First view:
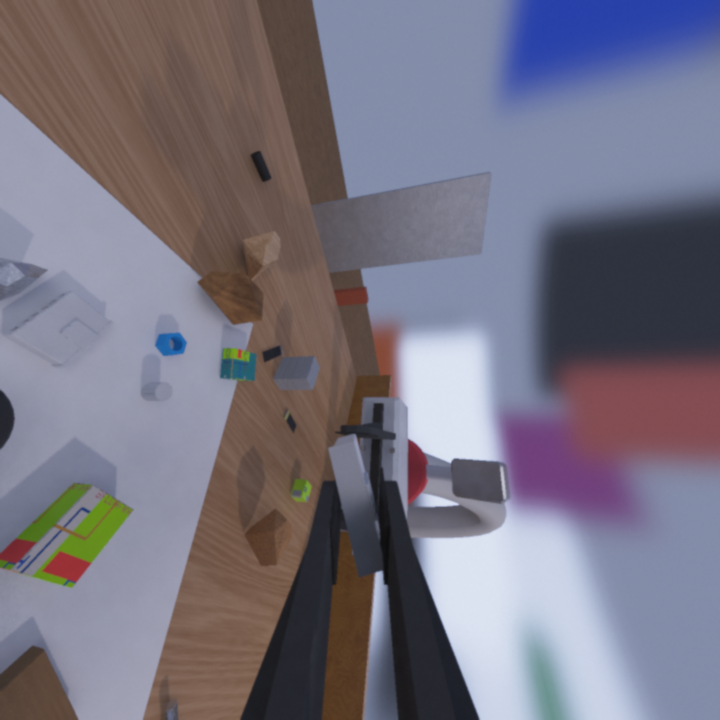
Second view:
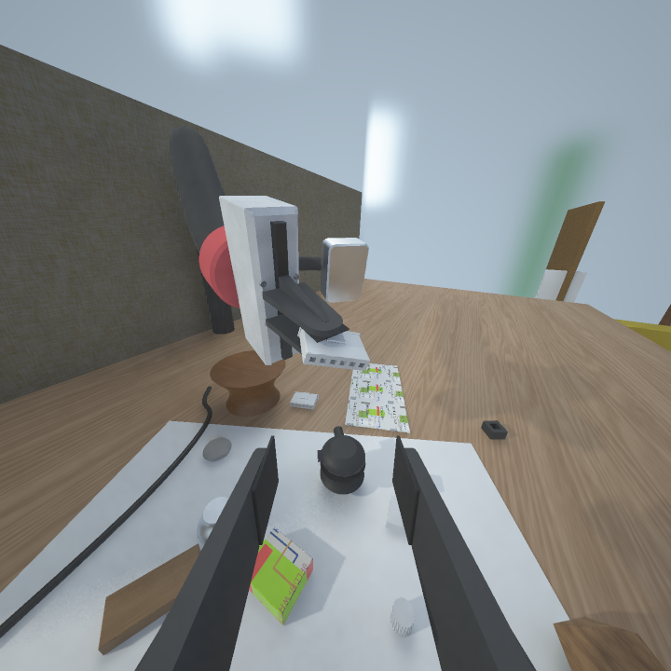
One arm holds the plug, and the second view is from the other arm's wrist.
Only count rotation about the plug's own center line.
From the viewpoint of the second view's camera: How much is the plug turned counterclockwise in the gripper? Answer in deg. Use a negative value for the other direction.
-15
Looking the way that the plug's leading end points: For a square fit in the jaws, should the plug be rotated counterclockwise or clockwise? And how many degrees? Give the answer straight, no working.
Clockwise, 15°
